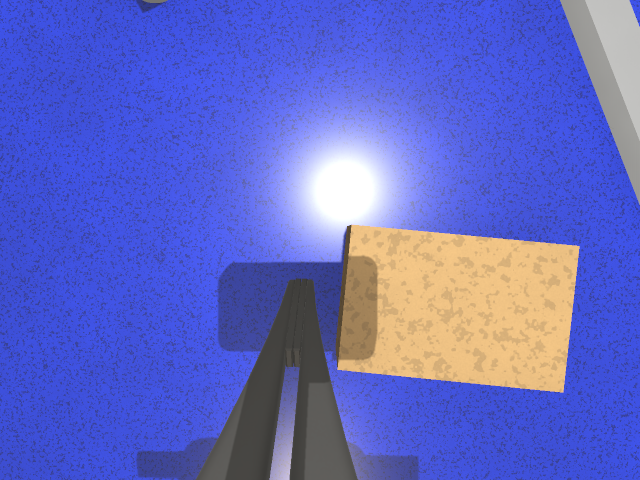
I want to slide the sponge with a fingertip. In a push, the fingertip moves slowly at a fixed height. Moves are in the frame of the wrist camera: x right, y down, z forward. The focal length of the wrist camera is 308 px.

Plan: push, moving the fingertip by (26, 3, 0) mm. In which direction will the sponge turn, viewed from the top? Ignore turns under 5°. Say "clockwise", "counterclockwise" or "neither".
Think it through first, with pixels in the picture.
The push goes from (301, 285) to (361, 293).
In the picture, it goes mostly right.
The center of mass is at (445, 301).
The push's line passes through the center of mass.
Pushing right, through the center of mass, slides it with almost no turn.
Answer: neither

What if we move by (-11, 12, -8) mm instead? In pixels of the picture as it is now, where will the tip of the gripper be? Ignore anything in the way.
(273, 316)
